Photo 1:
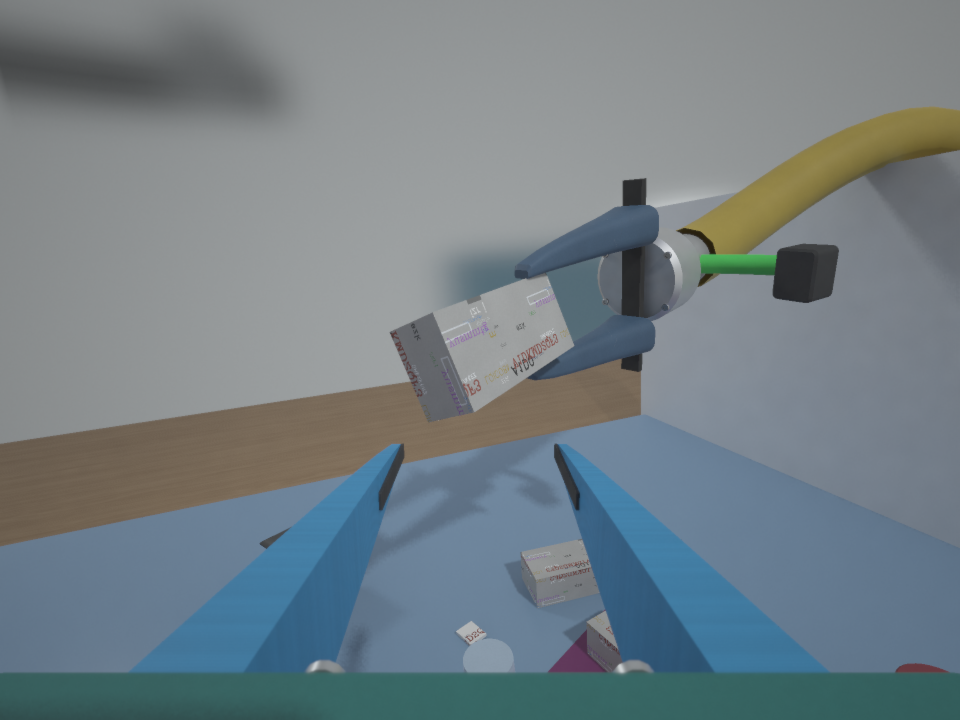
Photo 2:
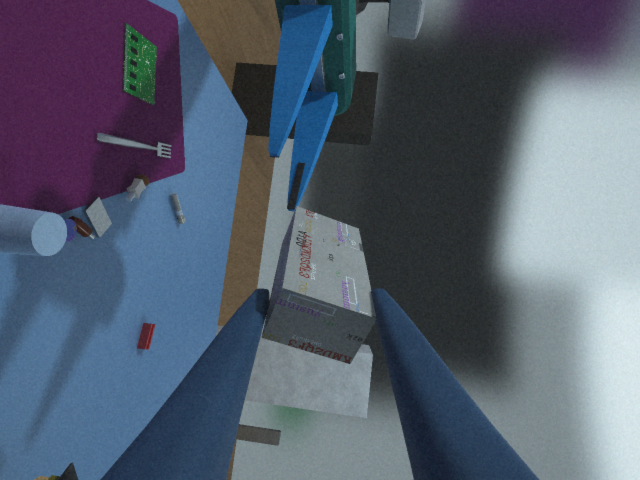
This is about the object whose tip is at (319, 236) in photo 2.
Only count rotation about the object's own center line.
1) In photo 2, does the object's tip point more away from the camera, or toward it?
Away
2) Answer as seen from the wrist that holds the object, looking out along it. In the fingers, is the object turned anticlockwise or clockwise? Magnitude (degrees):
Clockwise, 21°
